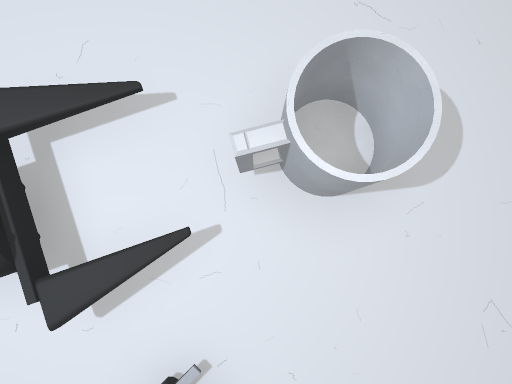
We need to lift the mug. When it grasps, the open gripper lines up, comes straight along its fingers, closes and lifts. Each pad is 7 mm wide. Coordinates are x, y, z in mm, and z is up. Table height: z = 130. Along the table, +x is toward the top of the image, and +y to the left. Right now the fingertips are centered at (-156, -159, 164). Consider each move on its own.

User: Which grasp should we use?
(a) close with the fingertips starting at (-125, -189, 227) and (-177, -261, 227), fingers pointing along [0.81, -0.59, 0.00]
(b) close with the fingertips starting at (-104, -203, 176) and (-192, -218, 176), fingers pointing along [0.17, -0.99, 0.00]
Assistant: (b)
